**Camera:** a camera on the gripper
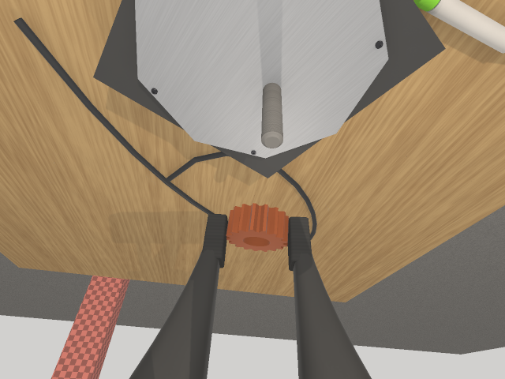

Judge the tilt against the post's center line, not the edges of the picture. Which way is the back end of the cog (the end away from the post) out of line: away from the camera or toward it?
Away from the camera
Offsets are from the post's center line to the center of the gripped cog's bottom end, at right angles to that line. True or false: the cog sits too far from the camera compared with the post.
True
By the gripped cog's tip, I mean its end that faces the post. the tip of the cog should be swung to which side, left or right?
left
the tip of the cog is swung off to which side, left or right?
right
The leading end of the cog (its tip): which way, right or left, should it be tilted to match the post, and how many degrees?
Left, 4°
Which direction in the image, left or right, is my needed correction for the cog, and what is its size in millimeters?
Right, 7 mm
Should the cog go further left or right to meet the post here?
right
